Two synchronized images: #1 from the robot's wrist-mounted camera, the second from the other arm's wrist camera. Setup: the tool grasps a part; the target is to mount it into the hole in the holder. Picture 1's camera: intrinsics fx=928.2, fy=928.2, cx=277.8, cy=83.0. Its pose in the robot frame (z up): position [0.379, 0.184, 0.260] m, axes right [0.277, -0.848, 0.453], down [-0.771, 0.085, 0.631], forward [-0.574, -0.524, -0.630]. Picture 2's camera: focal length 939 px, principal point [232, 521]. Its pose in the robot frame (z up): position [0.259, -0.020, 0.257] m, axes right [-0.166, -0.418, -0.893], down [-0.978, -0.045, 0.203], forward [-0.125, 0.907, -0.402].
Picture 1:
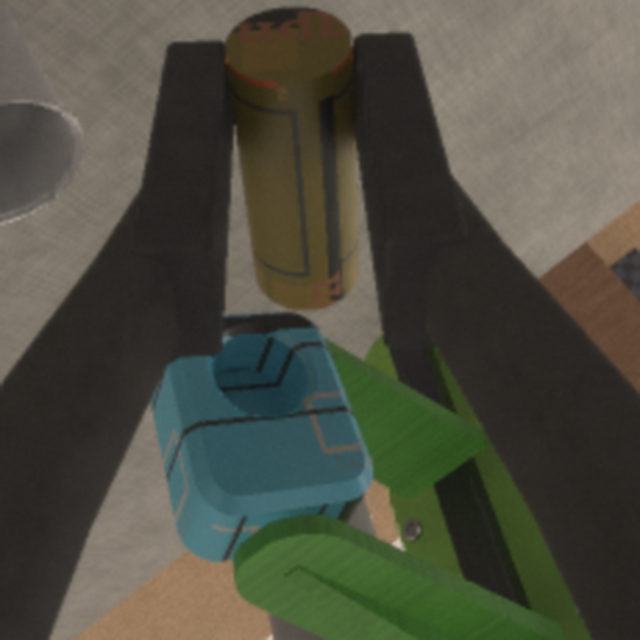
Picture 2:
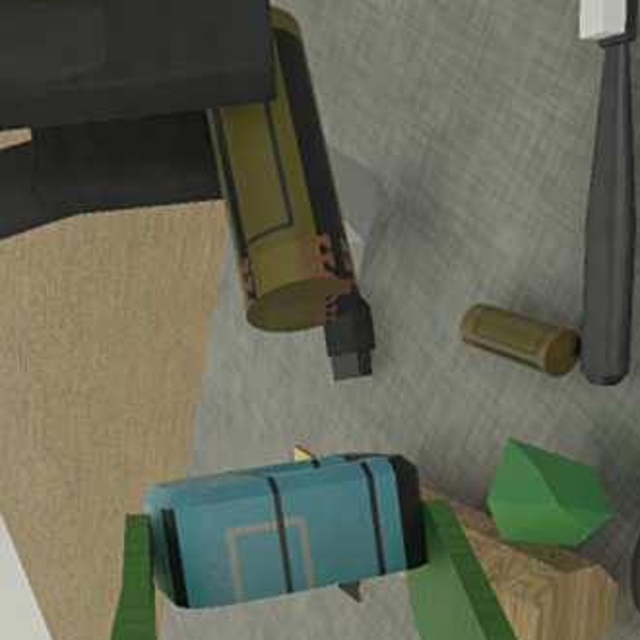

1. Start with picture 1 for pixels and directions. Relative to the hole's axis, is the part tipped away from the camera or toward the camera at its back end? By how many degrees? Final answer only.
toward, 9 deg

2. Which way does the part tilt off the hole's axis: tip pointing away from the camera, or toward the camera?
away

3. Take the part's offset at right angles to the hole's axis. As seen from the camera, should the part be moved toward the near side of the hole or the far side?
near

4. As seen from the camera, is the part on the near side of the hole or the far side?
far

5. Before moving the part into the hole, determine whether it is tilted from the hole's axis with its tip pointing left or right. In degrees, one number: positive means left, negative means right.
-18

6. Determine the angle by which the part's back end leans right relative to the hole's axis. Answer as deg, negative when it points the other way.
-18
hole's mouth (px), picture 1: [262, 369]
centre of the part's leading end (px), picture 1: [306, 268]
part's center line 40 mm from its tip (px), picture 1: [290, 76]
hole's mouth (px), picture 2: [305, 464]
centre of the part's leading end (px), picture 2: [302, 306]
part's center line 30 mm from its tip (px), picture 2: [266, 131]
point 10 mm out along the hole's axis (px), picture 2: [296, 399]
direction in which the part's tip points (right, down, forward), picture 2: [0.17, 0.96, -0.23]
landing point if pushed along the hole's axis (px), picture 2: [324, 462]
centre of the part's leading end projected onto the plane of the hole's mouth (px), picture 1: [269, 357]

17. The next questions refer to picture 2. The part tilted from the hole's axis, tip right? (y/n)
yes

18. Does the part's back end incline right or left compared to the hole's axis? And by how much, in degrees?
left, 4 deg
